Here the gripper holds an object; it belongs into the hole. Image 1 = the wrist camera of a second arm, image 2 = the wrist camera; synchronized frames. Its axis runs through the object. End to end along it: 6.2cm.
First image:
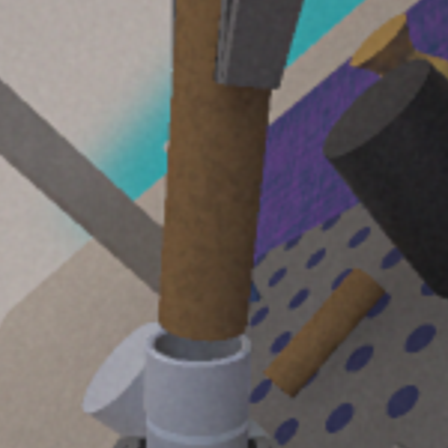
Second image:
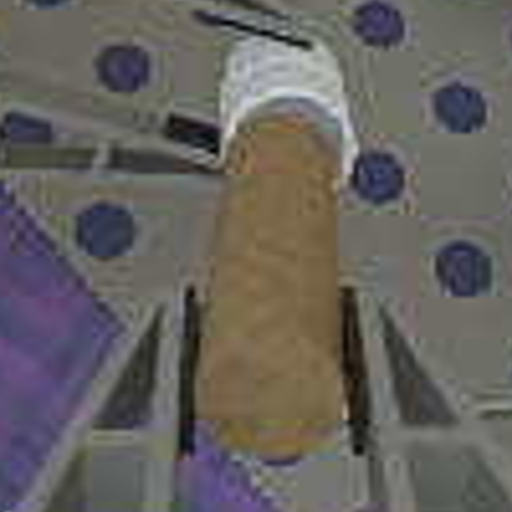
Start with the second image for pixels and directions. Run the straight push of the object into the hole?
Not yet. Swing the object's tail end 3 degrees right and 3 degrees toward the camera, pivoting on its tip. Shift the object 1.7 mm right. Then push it straight in.

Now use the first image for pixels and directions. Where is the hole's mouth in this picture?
(198, 341)

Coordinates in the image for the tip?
(202, 322)

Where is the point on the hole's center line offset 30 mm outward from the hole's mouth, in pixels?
(199, 192)

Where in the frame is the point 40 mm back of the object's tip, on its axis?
(219, 113)

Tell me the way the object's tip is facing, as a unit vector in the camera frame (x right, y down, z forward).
[-0.06, 0.93, 0.37]

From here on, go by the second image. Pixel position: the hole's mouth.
(288, 151)

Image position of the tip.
(279, 164)

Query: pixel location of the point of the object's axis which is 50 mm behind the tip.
(271, 338)

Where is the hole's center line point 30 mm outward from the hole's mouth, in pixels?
(297, 230)

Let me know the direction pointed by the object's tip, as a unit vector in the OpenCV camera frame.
[0.04, -0.34, 0.94]

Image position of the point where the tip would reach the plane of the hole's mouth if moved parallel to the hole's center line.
(278, 153)

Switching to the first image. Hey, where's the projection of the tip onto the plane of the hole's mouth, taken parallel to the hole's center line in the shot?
(202, 344)

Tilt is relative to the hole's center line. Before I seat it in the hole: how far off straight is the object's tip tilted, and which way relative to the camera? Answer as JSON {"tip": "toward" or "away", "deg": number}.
{"tip": "away", "deg": 2}
